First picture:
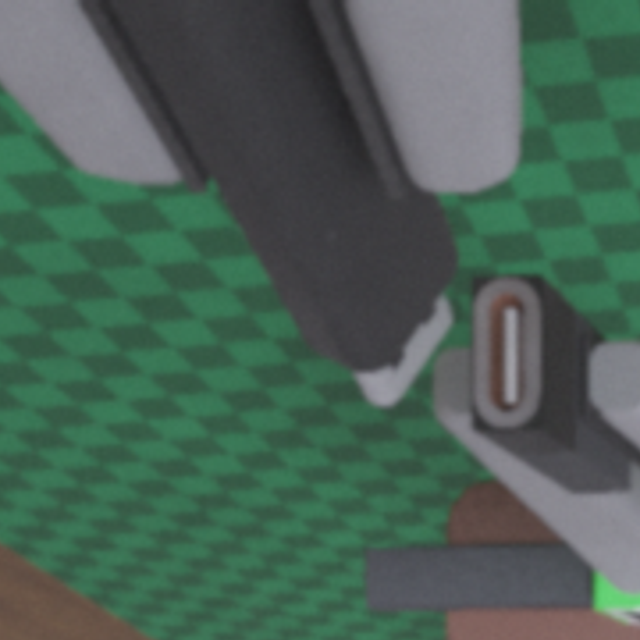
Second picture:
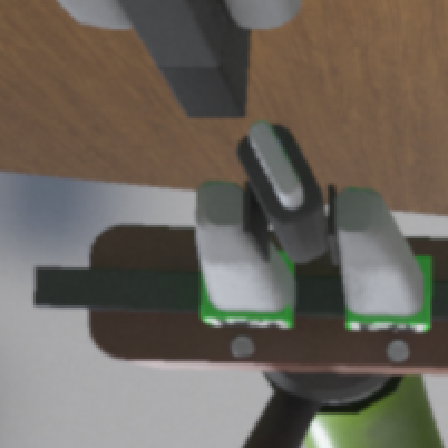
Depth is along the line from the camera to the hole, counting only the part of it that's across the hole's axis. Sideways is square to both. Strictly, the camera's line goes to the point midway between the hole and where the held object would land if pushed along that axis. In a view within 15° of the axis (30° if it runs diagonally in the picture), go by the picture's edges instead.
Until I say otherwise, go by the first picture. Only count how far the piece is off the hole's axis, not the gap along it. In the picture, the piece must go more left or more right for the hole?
More right

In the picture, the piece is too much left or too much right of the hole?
Too much left

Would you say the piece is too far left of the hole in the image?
Yes

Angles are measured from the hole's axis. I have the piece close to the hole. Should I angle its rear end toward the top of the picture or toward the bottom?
Bottom

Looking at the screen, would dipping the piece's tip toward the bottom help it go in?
No

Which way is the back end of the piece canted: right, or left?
It's canted right.

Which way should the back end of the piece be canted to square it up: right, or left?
It should be canted left.

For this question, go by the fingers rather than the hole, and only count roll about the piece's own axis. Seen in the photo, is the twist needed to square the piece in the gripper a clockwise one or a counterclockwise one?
It's a counterclockwise twist.

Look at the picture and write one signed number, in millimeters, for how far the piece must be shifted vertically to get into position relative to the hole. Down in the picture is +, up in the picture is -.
-3.3 mm

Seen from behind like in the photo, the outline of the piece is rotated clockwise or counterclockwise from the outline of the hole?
clockwise
